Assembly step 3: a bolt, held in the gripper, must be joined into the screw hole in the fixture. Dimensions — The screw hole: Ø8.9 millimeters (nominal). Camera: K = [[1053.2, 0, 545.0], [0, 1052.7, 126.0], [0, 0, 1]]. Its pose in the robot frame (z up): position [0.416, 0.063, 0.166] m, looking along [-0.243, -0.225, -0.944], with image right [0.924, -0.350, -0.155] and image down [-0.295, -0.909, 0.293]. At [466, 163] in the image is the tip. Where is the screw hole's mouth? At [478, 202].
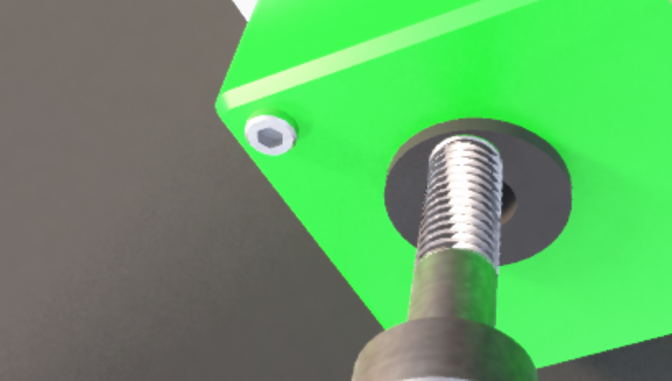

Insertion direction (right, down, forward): [0.00, -0.63, 0.78]
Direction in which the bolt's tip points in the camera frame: [-0.01, -0.57, 0.82]
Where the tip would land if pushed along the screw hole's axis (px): [468, 137]
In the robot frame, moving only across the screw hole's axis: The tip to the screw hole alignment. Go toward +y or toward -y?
-y
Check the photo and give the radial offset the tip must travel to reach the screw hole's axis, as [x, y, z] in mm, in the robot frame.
[-3.1, -8.4, -3.6]
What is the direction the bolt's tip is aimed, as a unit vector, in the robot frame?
[-0.04, 0.34, -0.94]
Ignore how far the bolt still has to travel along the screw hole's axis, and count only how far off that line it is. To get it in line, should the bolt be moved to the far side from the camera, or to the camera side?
To the far side from the camera, 9.5 mm.
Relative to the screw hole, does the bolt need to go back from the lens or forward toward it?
Back from the lens, 9.5 mm.
